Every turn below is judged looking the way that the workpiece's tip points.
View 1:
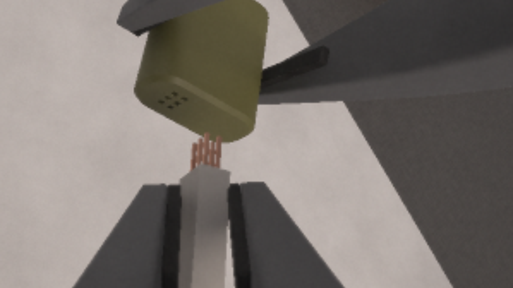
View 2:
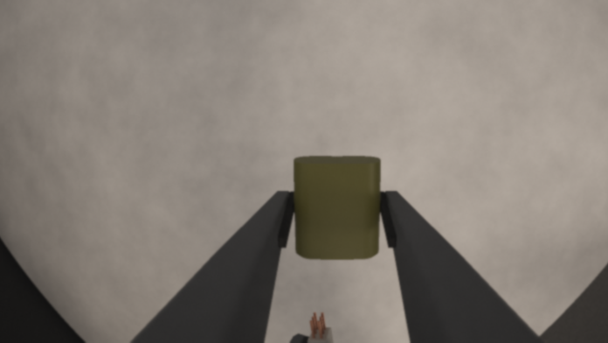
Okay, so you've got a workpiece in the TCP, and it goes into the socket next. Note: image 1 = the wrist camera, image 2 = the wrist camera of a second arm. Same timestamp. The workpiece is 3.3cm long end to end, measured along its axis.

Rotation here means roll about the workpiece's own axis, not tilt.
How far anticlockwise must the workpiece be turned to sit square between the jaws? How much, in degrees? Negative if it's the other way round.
28
